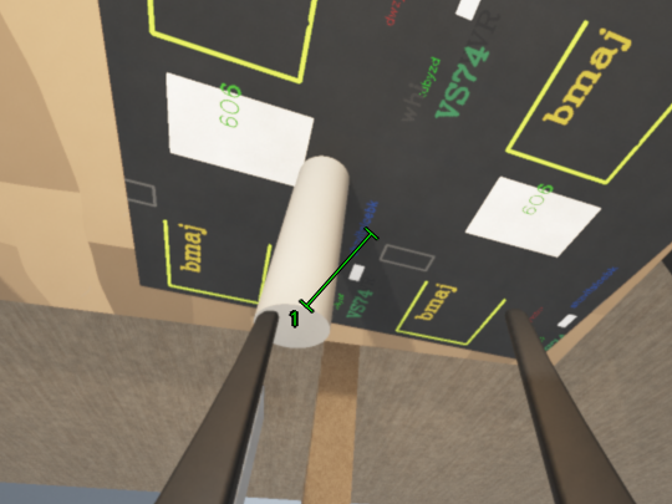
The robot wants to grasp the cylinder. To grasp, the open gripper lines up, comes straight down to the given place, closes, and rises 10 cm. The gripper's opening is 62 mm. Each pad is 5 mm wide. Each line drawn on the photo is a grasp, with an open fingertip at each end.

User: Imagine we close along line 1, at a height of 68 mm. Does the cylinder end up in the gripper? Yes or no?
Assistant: No
